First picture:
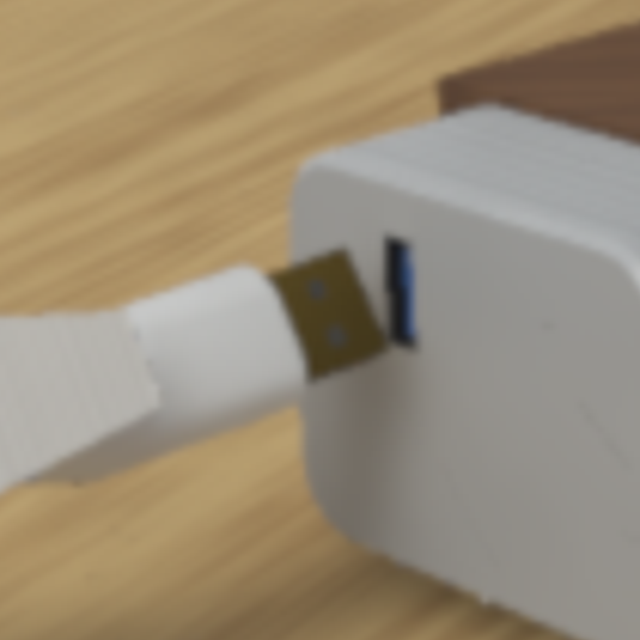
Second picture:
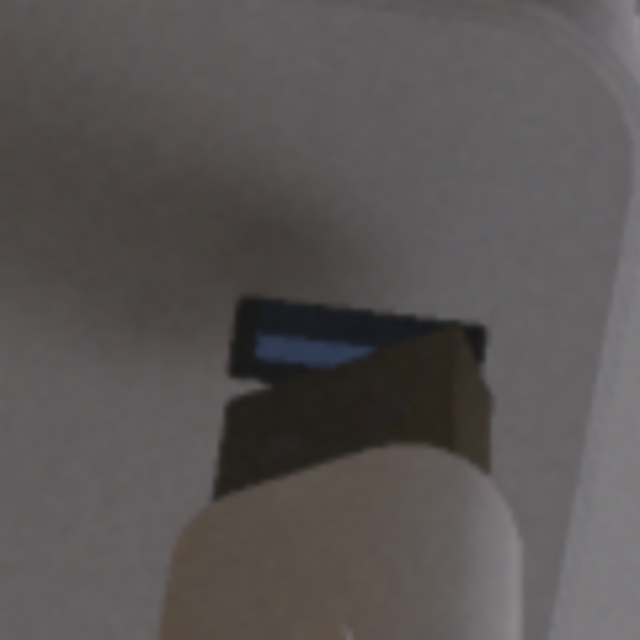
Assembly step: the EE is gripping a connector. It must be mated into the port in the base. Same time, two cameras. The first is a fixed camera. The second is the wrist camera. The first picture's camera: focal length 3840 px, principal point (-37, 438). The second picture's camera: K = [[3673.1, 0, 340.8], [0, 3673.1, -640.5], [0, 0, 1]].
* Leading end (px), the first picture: (359, 302)
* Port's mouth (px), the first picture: (399, 293)
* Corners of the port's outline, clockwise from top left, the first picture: (382, 232), (411, 242), (417, 353), (388, 342)
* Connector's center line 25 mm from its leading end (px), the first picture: (166, 373)
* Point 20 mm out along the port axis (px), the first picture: (249, 340)
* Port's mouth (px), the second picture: (357, 351)
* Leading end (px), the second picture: (358, 398)
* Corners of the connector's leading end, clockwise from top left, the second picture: (223, 397), (459, 320), (494, 398), (260, 474)
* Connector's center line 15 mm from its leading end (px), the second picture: (341, 597)
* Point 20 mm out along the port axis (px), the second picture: (354, 620)
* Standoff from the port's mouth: 5 mm
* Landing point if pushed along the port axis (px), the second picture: (359, 338)
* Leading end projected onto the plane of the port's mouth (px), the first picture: (395, 291)
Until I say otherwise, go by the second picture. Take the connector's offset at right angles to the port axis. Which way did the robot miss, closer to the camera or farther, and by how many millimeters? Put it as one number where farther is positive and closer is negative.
-1 mm
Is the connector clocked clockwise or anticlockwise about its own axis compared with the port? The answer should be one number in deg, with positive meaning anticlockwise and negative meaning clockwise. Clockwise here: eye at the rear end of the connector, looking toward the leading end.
30
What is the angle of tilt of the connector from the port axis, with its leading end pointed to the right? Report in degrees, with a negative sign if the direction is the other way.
3
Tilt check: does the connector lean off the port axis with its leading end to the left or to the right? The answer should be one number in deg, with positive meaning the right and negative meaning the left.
3
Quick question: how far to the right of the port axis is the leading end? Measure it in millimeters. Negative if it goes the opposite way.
0
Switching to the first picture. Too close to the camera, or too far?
Too far.
